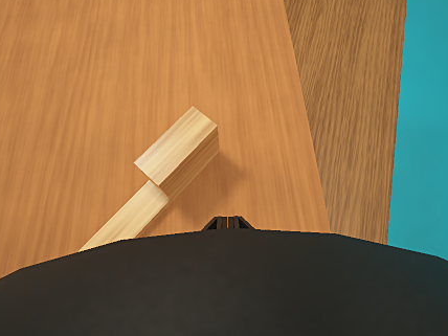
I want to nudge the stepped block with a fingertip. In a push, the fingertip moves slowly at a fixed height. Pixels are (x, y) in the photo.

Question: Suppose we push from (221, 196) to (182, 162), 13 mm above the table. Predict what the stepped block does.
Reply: It slides, and turns counterclockwise by about 10° (seen from above).
